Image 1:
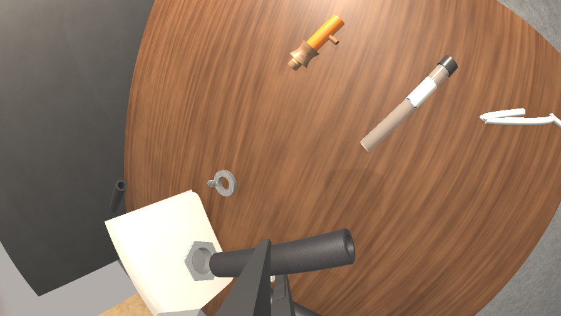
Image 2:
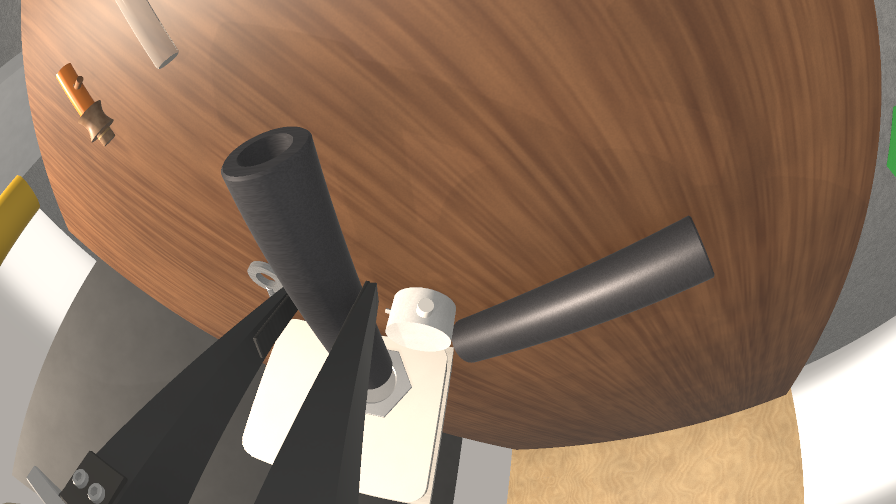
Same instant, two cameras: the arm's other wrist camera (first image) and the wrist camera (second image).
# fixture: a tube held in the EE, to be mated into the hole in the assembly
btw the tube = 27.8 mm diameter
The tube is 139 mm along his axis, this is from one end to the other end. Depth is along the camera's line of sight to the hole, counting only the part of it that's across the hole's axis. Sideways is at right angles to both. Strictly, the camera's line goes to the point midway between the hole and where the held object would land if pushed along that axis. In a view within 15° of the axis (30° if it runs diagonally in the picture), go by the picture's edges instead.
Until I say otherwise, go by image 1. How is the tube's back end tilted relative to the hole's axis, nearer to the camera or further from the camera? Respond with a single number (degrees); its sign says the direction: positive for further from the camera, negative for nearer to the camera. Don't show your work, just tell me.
1
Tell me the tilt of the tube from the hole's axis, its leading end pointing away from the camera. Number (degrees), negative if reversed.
-1
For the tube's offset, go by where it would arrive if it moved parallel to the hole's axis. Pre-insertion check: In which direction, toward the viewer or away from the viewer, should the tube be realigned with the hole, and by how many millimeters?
Toward the viewer, 1.8 mm
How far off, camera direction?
1.8 mm too far from the camera.
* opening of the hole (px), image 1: (203, 261)
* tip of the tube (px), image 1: (219, 264)
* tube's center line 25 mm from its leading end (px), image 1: (235, 263)
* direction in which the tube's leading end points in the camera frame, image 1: [-0.83, 0.36, 0.43]
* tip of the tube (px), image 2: (369, 367)
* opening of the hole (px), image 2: (371, 379)
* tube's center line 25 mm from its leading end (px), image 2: (358, 348)
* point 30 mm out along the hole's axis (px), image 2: (361, 363)
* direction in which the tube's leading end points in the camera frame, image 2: [0.03, 0.68, 0.73]
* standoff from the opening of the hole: 25.9 mm
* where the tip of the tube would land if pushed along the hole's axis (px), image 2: (376, 380)
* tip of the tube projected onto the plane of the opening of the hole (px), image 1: (205, 263)
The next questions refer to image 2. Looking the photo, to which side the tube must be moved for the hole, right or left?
Left
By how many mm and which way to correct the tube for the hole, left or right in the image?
2.5 mm left
